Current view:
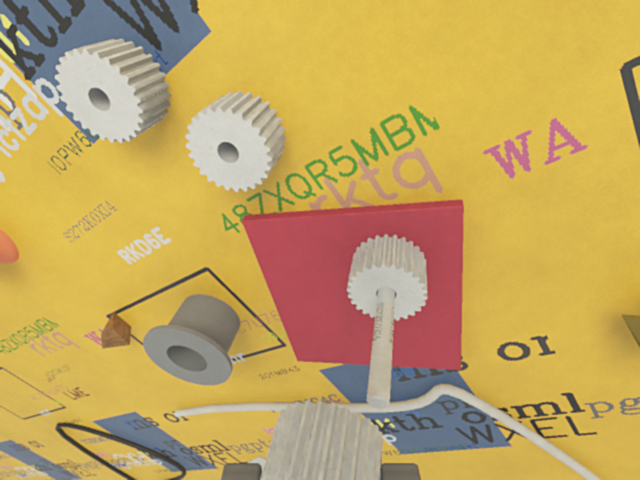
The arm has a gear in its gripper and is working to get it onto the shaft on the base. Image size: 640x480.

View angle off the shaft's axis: 61°
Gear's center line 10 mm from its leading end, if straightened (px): (322, 472)
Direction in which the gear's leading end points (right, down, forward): [0.20, -0.59, 0.78]
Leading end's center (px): (329, 429)

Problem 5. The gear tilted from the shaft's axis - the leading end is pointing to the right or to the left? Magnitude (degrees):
0°
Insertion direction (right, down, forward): [0.20, -0.59, 0.78]
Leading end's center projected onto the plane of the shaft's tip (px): (334, 404)

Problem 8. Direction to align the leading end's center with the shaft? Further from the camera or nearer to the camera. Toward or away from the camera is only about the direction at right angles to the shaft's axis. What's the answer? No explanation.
Nearer

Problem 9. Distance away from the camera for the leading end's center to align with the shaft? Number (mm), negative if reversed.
-4.8
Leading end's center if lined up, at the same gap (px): (375, 430)
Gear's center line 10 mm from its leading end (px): (322, 472)
